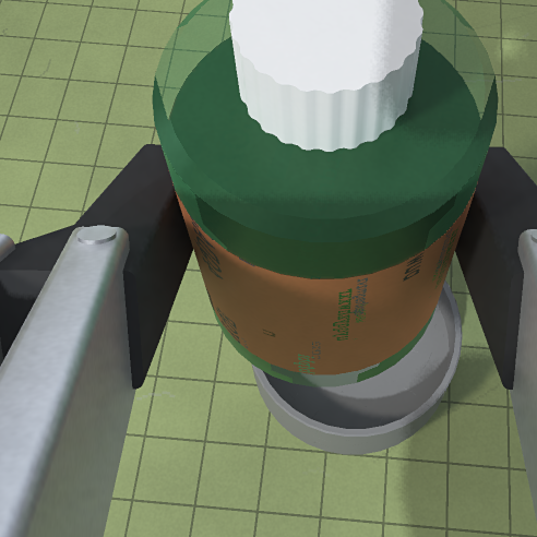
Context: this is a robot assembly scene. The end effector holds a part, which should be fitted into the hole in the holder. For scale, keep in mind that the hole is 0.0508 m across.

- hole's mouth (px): [354, 326]
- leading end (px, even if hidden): [324, 276]
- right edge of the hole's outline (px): [455, 332]
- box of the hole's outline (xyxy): [254, 235, 455, 428]
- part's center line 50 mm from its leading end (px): [325, 137]
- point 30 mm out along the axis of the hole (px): [359, 279]
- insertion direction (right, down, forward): [-0.02, 0.50, 0.87]
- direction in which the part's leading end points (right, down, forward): [-0.02, 0.50, 0.87]

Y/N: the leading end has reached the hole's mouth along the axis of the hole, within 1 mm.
no
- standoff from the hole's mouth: 50.9 mm
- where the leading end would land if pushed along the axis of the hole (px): [323, 357]

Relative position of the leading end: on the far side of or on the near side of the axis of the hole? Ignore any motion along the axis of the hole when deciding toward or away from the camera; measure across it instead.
near side

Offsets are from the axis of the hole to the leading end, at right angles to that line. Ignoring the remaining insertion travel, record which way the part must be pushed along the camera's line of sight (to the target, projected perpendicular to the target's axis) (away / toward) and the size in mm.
Away, 8.5 mm
